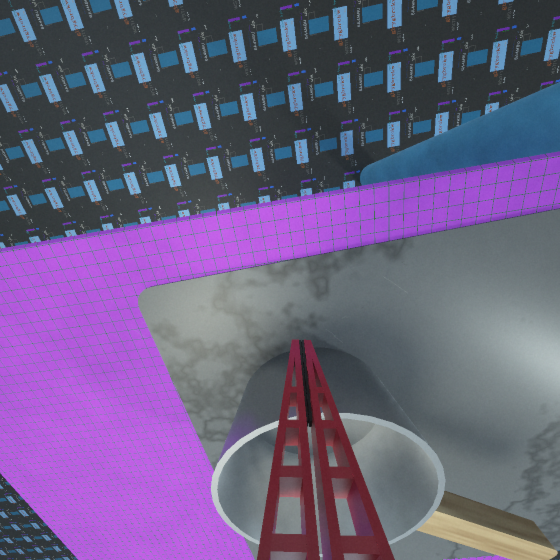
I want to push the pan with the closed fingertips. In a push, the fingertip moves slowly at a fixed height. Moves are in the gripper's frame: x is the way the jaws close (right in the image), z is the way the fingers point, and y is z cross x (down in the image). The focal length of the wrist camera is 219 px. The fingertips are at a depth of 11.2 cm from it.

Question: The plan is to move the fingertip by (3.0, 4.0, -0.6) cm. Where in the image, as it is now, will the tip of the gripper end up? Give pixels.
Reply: (350, 403)

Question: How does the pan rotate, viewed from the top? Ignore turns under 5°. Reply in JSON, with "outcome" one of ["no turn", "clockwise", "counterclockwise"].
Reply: {"outcome": "clockwise"}

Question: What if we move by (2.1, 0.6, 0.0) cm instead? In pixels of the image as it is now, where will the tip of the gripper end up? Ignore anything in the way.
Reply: (341, 352)

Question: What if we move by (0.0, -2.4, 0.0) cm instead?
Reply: (303, 304)

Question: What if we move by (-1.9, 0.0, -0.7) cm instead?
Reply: (263, 353)

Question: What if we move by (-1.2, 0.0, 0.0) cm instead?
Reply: (276, 342)
